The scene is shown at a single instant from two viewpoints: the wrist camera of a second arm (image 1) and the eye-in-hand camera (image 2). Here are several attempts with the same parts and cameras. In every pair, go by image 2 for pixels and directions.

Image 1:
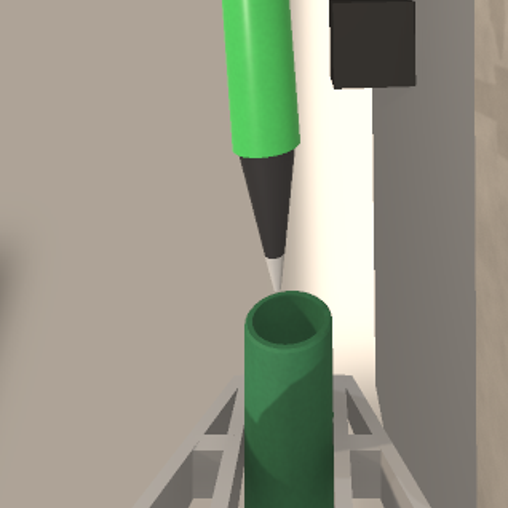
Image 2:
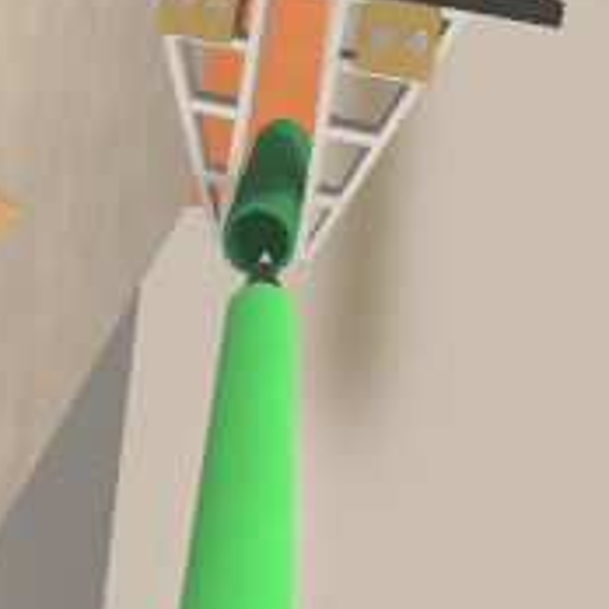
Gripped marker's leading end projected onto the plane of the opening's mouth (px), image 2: [267, 247]
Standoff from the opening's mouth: 4 mm

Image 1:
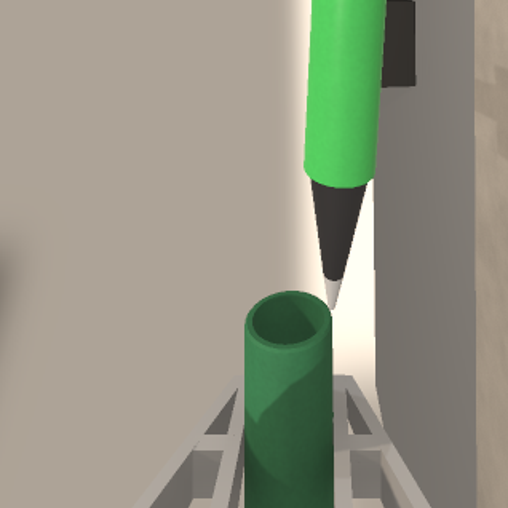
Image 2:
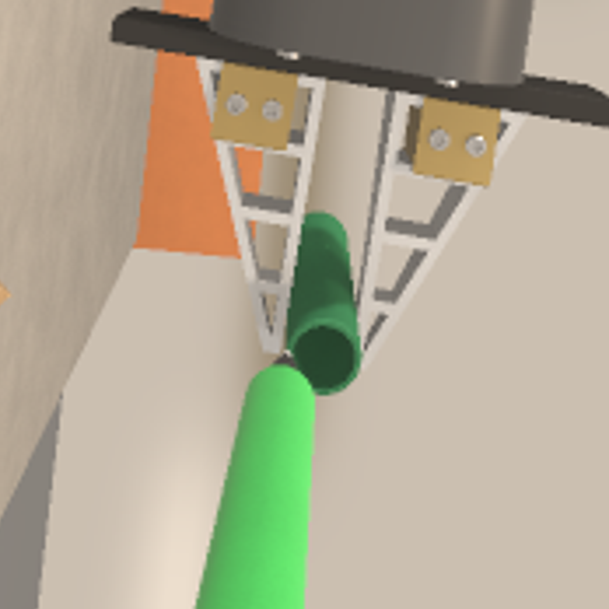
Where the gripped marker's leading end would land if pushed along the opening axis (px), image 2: [286, 347]
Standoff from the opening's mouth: 2 mm

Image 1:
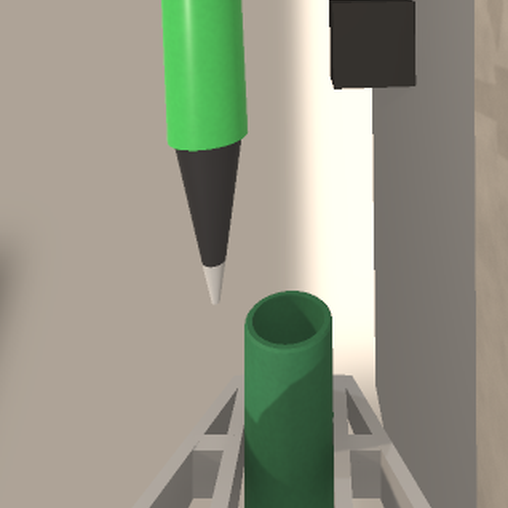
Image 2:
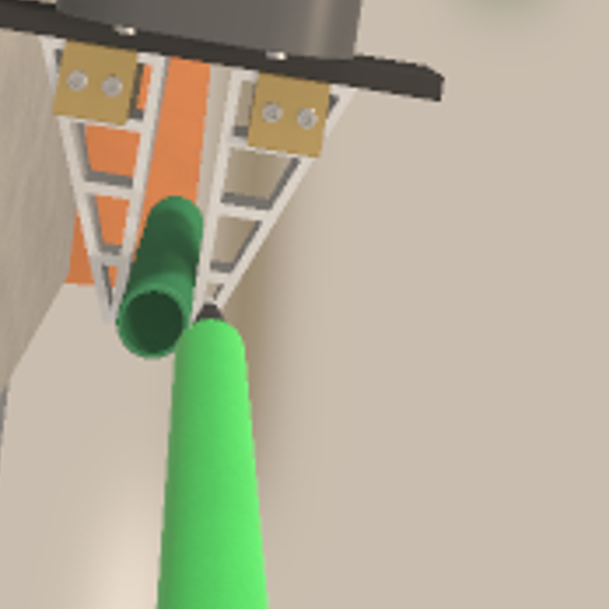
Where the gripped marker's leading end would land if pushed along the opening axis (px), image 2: [211, 281]
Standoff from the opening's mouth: 9 mm
